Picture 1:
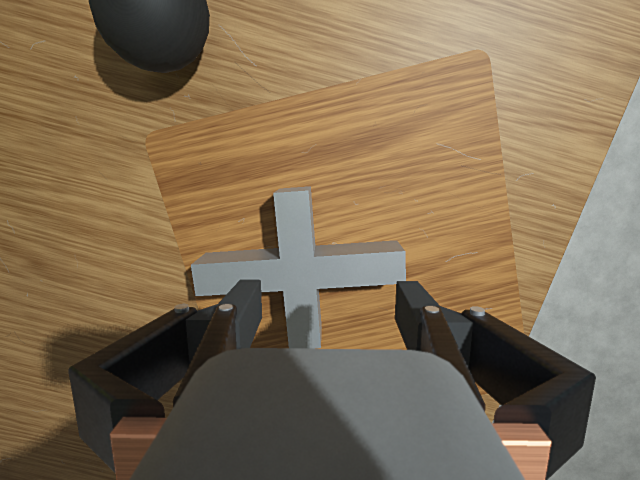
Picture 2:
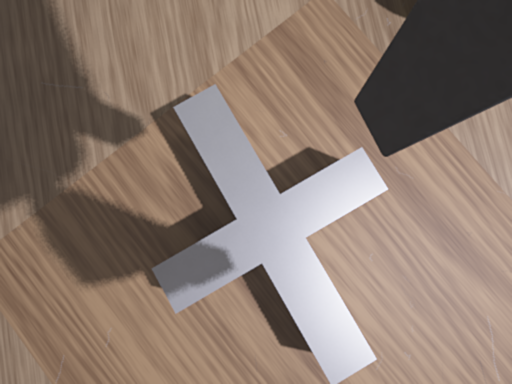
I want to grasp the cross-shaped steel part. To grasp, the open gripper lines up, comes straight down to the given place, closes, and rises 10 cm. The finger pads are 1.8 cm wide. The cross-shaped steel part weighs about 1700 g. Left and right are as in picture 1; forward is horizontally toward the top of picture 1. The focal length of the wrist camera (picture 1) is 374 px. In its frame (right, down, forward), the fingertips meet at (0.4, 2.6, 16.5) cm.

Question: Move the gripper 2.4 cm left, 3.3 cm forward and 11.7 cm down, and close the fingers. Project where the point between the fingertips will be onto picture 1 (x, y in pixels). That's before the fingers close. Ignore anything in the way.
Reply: (296, 195)

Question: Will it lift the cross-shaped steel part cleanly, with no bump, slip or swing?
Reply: No
